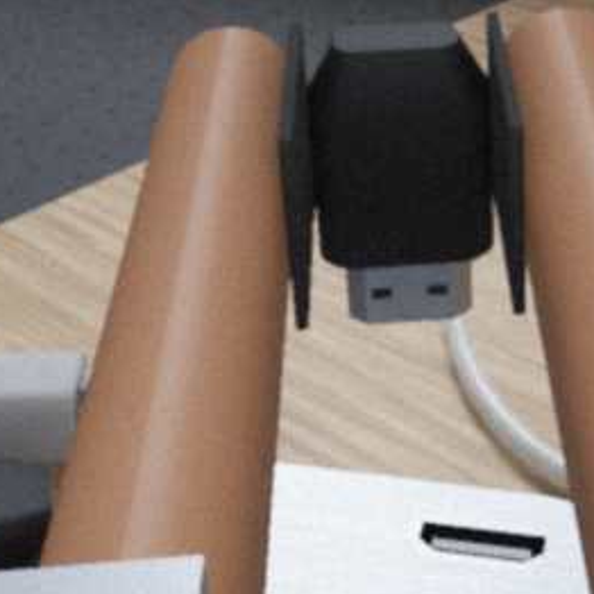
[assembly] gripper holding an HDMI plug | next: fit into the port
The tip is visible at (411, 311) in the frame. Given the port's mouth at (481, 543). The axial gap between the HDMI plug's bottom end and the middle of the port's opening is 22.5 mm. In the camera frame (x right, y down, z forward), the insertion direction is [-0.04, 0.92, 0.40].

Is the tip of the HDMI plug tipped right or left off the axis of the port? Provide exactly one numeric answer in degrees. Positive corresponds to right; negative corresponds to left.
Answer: 4
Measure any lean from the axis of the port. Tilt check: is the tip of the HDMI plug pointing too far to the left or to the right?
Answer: right
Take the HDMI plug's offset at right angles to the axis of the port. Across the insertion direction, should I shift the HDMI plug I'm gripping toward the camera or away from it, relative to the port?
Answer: I should shift it toward the camera.
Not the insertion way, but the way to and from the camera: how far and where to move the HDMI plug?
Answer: 12.1 mm closer to the camera
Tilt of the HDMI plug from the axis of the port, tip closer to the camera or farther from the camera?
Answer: Farther
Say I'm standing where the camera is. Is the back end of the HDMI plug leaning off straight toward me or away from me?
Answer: Toward
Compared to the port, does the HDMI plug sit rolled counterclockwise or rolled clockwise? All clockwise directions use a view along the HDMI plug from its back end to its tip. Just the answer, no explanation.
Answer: Counterclockwise
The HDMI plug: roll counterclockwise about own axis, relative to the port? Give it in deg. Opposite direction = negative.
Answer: 13
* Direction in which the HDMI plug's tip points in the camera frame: [0.02, 0.90, 0.43]
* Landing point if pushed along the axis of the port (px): (407, 471)
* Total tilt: 4°
